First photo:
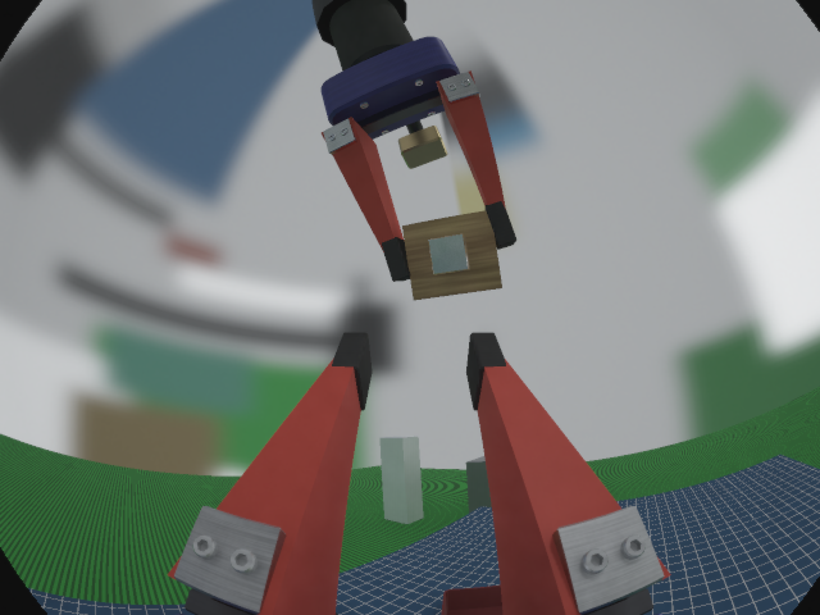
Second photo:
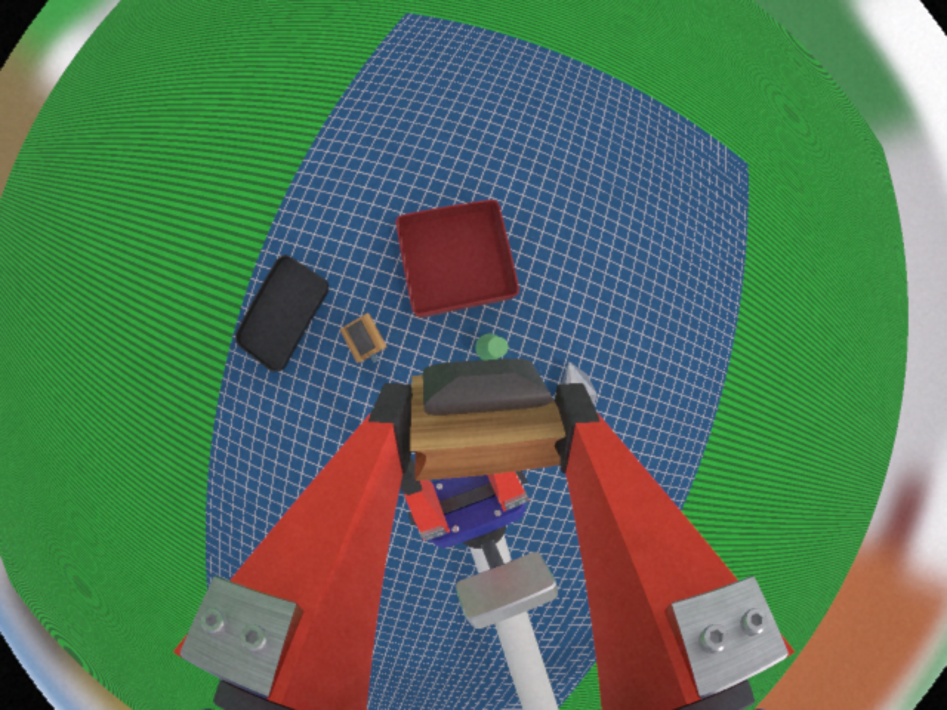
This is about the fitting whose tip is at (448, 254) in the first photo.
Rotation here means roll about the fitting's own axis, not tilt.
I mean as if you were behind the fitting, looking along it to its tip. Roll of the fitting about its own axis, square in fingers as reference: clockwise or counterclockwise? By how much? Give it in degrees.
Counterclockwise, 9°

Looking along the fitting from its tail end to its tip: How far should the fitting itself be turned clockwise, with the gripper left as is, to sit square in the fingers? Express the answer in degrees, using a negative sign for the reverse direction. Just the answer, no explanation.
9

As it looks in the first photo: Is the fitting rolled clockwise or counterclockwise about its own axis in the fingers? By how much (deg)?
Clockwise, 9°

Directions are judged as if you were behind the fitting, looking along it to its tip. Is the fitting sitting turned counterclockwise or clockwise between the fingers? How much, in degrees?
Counterclockwise, 9°
